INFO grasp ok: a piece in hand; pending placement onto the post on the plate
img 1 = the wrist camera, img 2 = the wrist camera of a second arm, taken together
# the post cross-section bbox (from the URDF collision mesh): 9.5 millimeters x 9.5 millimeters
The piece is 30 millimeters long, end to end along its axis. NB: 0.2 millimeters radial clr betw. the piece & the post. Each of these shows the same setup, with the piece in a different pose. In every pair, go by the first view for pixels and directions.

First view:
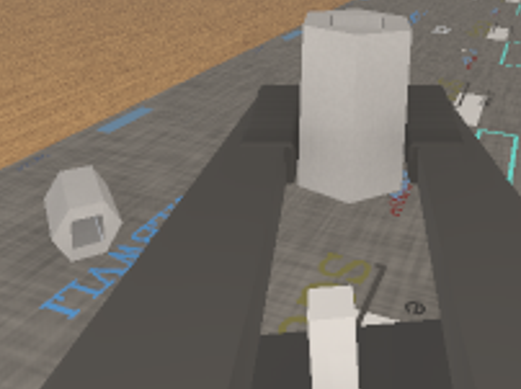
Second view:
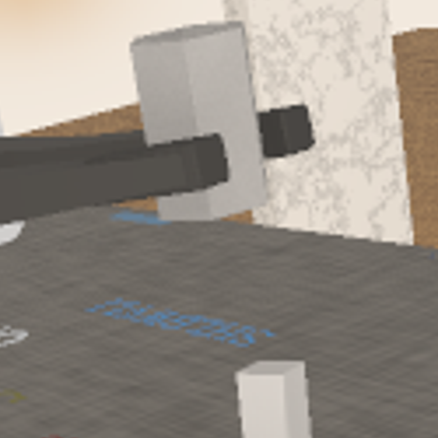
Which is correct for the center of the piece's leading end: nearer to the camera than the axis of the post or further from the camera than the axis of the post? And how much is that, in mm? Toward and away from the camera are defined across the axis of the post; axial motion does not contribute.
4.9 mm nearer
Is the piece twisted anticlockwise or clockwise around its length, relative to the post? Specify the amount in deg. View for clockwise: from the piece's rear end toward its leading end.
4° clockwise
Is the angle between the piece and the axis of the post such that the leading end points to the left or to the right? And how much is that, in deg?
6° left
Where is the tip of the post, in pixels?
(330, 302)

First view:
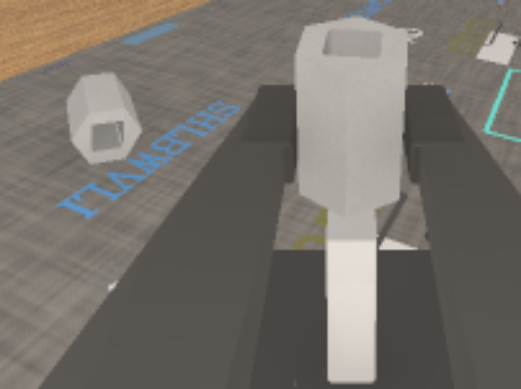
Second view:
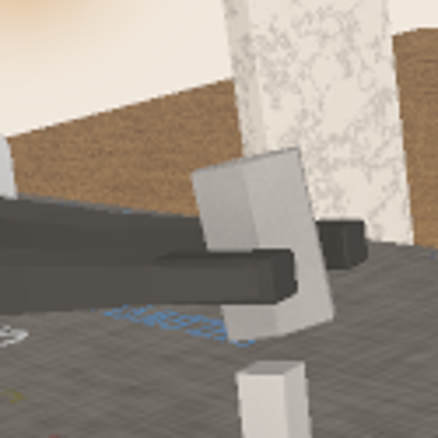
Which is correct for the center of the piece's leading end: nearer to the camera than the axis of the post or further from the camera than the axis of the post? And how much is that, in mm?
3.3 mm further
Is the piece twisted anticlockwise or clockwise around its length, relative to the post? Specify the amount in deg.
5° clockwise
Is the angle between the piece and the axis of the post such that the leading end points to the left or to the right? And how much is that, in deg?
1° left
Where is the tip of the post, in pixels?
(351, 223)

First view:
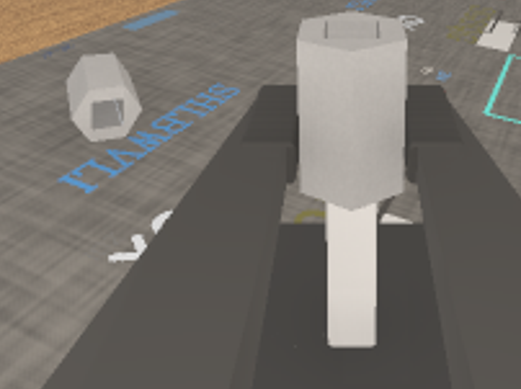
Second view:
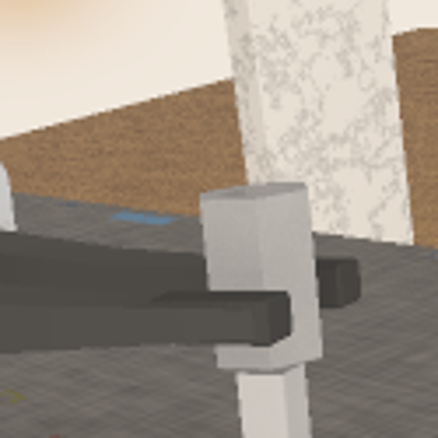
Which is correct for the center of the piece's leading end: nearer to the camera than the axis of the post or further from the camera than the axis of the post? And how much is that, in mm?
0.0 mm
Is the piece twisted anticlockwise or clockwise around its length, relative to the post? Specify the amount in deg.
0°
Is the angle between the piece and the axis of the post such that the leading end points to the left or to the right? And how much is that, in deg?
0°
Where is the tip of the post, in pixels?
(351, 186)

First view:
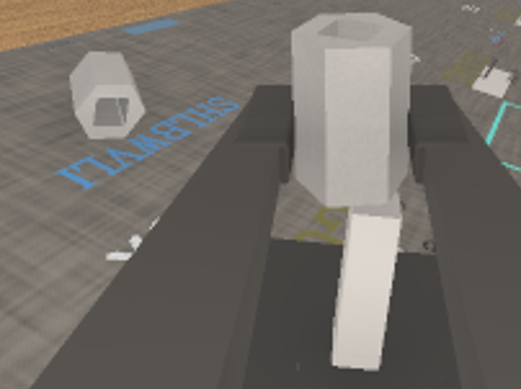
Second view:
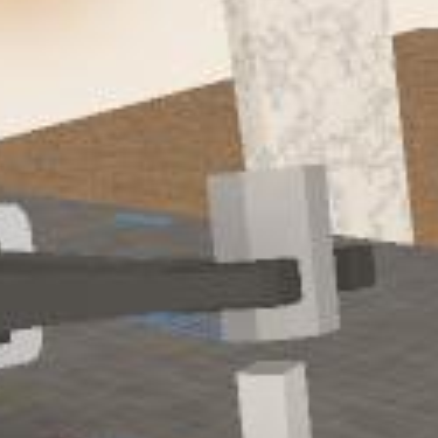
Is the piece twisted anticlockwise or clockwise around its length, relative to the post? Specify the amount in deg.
24° clockwise
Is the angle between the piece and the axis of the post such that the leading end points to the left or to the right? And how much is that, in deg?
6° right
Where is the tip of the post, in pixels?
(376, 202)

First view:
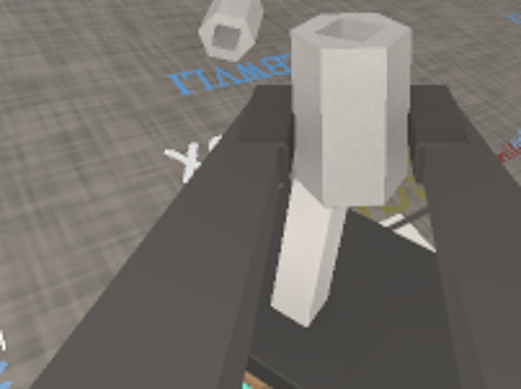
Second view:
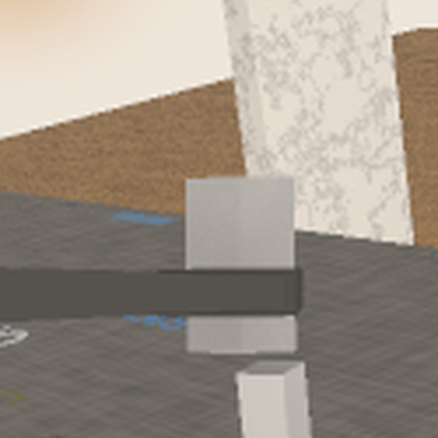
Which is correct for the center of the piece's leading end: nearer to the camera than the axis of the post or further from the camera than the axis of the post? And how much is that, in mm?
4.0 mm nearer
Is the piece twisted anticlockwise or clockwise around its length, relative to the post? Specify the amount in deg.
1° clockwise
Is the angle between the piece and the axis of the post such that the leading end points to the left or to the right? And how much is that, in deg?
11° right
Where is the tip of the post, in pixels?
(324, 177)
